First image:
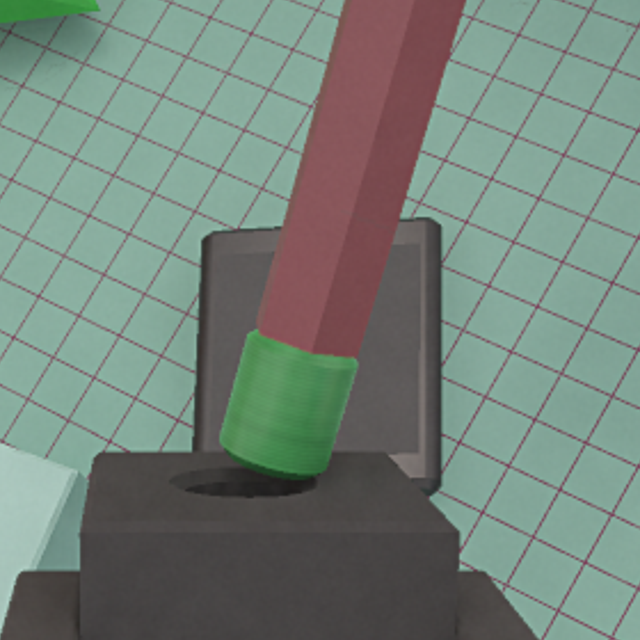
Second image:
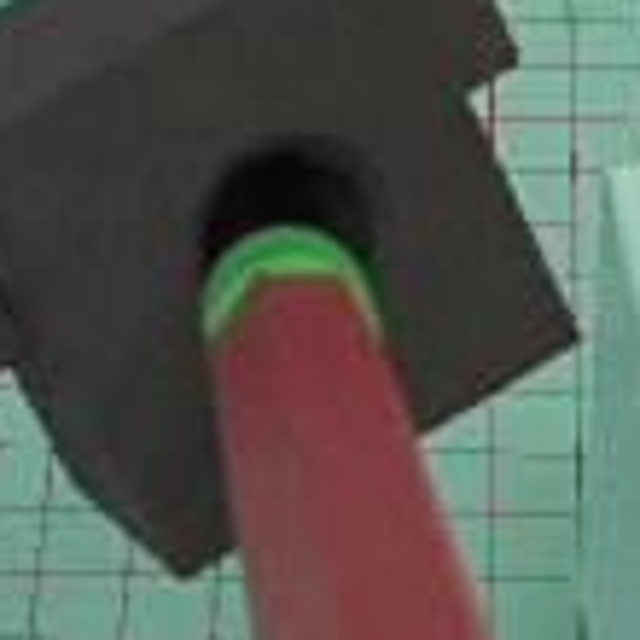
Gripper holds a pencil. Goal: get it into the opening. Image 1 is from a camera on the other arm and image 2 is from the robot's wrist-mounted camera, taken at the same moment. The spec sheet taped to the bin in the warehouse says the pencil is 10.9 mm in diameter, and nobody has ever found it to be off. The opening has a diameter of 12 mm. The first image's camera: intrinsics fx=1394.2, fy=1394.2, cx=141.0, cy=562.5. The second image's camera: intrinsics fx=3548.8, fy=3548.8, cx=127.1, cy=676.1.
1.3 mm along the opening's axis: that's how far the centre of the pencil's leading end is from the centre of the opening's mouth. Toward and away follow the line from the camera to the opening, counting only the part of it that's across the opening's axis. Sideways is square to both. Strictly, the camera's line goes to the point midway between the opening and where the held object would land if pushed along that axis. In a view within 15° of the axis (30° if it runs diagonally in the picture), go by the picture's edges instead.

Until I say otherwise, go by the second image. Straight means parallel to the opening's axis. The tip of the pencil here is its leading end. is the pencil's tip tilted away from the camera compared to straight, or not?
yes

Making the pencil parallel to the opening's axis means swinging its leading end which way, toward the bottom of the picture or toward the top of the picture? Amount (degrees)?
8 degrees down

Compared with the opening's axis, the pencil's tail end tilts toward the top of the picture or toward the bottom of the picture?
down

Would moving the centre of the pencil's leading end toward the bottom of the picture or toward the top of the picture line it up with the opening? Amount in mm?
4.0 mm up
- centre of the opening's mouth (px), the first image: (244, 481)
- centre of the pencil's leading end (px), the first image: (270, 462)
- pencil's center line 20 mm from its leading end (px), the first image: (328, 262)
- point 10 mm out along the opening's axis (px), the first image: (246, 377)
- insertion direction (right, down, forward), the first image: [0.00, 0.97, 0.26]
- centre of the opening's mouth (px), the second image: (293, 243)
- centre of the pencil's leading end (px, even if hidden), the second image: (285, 307)
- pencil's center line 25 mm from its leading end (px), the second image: (306, 387)
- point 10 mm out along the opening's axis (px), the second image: (343, 268)
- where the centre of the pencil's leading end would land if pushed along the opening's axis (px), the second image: (278, 304)
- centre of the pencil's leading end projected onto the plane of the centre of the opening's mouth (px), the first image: (269, 475)
